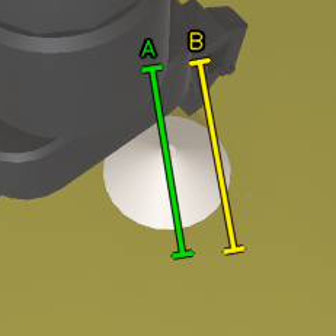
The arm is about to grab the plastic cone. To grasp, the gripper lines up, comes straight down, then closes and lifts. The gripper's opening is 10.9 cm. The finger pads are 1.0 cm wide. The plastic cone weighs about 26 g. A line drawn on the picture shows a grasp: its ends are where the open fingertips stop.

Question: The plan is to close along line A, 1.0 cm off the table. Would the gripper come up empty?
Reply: Yes
